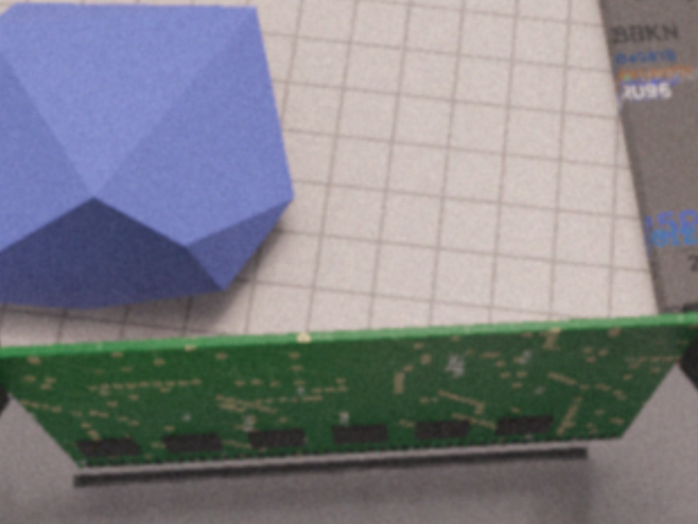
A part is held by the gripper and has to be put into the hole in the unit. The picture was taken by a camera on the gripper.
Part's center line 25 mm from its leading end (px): [352, 406]
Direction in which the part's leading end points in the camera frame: [-0.04, 0.35, 0.94]
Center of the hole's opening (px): [334, 466]
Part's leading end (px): [354, 450]
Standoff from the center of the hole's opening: 12.7 mm
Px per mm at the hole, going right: 5.2
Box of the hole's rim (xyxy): [82, 447, 579, 487]
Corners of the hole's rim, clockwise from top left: [82, 474], [578, 447], [579, 459], [82, 487]
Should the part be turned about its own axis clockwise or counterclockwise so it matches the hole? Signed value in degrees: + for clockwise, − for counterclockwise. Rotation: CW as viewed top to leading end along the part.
0.0
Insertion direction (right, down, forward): [-0.05, 0.35, 0.94]
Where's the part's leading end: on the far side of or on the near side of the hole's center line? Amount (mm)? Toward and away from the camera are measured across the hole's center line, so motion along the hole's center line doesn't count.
0.8 mm to the near side
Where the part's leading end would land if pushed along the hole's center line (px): [355, 468]
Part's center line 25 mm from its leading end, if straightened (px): [352, 405]
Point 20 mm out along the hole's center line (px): [330, 436]
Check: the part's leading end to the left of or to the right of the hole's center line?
Right
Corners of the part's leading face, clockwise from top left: [95, 460], [606, 432], [607, 440], [95, 468]
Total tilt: 0.1°
